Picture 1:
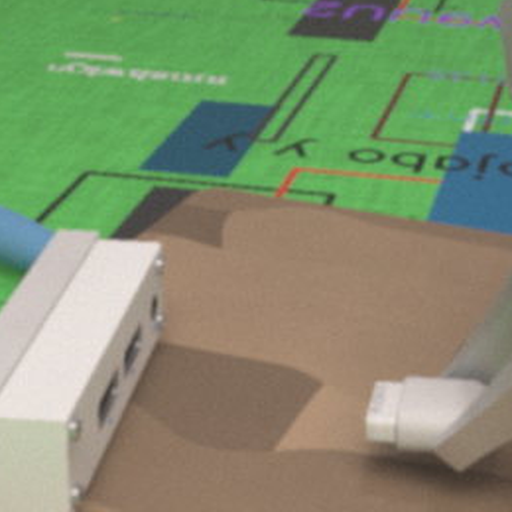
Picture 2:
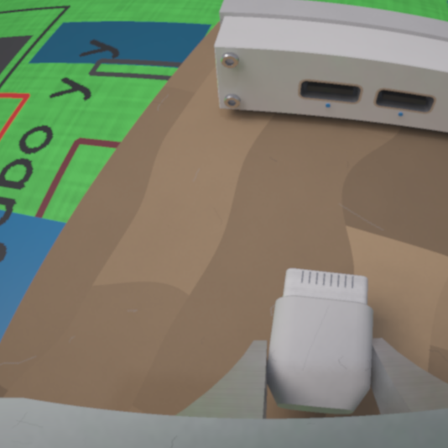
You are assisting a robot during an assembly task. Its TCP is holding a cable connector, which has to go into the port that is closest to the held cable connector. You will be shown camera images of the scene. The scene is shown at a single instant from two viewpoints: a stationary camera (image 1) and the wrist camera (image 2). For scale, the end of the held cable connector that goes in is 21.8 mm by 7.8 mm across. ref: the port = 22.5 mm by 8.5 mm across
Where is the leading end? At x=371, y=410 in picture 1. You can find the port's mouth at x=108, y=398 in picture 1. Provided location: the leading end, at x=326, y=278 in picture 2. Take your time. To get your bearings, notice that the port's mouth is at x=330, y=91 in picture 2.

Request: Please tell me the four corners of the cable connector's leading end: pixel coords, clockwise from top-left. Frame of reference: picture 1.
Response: x=376, y=379, x=376, y=402, x=366, y=443, x=365, y=419

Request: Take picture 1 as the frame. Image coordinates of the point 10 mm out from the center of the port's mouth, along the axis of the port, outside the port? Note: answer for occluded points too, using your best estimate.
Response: x=143, y=400

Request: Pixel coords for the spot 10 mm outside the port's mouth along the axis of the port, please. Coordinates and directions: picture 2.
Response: x=330, y=109

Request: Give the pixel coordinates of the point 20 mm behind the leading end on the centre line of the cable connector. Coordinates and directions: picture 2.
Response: x=320, y=349

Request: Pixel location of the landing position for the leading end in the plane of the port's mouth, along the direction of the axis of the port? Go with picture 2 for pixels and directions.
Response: x=328, y=89

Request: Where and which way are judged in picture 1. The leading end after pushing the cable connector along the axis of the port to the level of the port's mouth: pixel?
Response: x=108, y=396

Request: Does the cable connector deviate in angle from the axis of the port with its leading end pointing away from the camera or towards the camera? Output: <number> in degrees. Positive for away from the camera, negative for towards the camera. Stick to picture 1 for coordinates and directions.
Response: +3.5

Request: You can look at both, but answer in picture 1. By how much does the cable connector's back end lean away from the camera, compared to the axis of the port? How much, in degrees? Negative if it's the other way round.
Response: -3.5

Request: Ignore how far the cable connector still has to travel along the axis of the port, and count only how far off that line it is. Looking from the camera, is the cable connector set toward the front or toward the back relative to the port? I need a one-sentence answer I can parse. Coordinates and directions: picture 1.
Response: It is set toward the front.

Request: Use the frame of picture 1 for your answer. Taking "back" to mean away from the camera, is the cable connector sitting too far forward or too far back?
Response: too far forward
